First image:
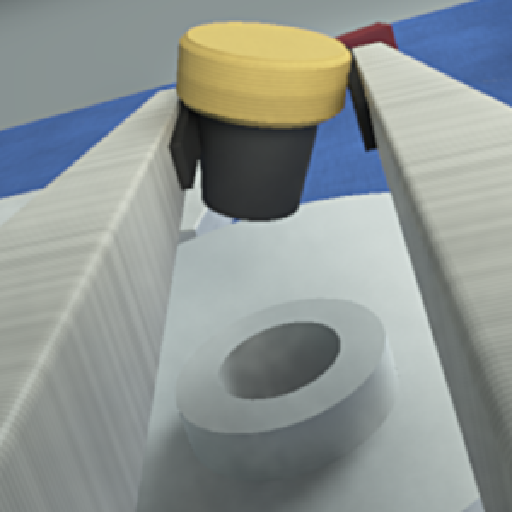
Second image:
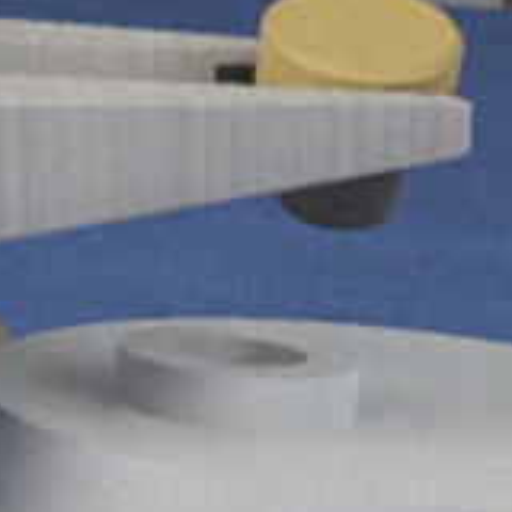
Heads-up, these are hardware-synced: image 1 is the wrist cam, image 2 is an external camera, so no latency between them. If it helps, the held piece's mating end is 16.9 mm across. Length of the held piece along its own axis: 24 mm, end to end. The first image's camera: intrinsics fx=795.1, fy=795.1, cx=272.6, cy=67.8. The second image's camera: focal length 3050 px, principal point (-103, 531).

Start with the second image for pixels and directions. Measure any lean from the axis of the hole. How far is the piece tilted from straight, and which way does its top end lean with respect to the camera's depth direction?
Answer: 22 degrees, top end toward the camera
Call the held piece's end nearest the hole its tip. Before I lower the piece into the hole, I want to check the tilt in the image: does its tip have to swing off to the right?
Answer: Yes
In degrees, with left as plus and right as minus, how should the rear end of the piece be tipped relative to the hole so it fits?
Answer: +3°
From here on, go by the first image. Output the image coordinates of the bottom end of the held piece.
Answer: (250, 200)
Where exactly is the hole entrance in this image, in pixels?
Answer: (279, 357)
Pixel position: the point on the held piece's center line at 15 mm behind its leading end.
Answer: (260, 101)
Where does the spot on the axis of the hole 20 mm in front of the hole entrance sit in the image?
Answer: (237, 227)
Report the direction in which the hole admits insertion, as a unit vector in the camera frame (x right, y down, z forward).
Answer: [0.28, 0.94, 0.19]
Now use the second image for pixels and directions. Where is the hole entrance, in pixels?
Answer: (238, 351)
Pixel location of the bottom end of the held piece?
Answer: (334, 200)
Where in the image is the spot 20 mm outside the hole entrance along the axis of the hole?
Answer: (255, 191)
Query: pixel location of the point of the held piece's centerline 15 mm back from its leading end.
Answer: (352, 92)
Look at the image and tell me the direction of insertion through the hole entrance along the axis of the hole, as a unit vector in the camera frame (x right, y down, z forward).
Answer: [-0.07, 0.96, 0.26]
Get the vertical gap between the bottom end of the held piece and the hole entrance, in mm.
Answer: 19.7
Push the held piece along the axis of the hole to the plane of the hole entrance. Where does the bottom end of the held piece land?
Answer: (317, 357)
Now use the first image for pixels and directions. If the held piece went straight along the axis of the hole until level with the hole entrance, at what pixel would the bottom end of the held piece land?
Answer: (288, 319)
